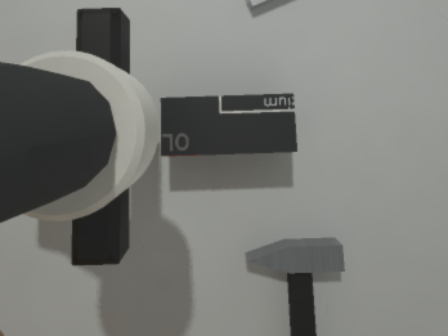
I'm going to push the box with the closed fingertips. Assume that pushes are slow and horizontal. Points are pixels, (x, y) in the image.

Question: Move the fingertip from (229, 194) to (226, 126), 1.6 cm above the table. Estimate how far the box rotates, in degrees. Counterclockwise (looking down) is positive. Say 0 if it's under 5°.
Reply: 0
